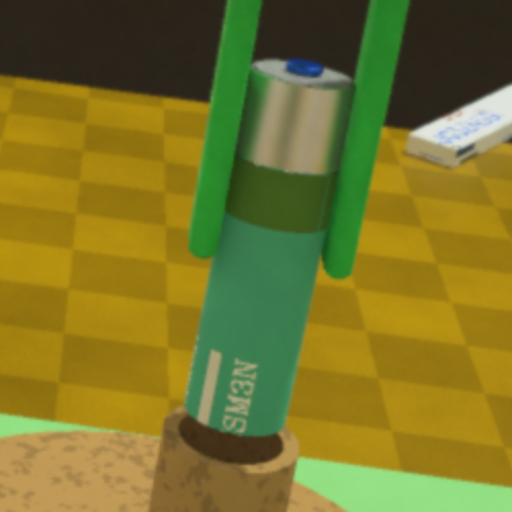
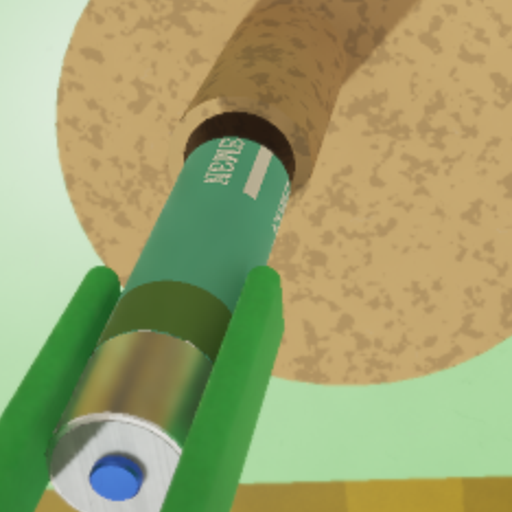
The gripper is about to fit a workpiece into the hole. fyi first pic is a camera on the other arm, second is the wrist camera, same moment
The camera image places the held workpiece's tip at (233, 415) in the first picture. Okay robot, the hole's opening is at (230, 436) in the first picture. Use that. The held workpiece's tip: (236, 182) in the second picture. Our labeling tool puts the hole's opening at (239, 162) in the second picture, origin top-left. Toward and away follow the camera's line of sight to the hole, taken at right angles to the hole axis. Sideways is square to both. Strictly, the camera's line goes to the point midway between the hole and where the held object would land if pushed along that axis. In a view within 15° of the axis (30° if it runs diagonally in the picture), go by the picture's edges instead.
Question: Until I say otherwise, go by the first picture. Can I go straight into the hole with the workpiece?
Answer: Not yet. Swing the workpiece's rear end 6.0 degrees toward the viewer, pivoting on its leading end. Shift the workpiece 2 mm toward the viewer. Then guide it straight in.
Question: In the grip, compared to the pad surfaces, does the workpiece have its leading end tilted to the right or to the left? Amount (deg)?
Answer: left, 1.3 degrees
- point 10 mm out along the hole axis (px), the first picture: (242, 373)
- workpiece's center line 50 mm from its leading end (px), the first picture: (303, 73)
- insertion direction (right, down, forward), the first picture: [-0.10, 0.92, 0.37]
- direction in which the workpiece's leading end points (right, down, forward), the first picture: [-0.14, 0.95, 0.28]
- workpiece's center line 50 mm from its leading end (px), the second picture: (118, 473)
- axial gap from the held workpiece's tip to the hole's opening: 2 mm
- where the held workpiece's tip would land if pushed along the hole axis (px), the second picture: (240, 174)
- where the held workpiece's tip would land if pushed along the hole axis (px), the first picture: (230, 430)
